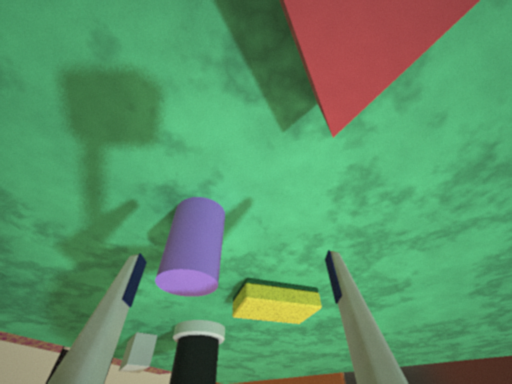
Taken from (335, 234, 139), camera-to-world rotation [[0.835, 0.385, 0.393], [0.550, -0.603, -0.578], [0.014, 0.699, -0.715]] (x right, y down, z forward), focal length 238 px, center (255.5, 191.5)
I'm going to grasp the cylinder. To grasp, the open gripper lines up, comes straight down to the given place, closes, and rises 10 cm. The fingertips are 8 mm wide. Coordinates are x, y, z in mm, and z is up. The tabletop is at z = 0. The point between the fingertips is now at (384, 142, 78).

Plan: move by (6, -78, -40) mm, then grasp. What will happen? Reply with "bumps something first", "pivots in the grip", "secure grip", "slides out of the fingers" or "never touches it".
secure grip
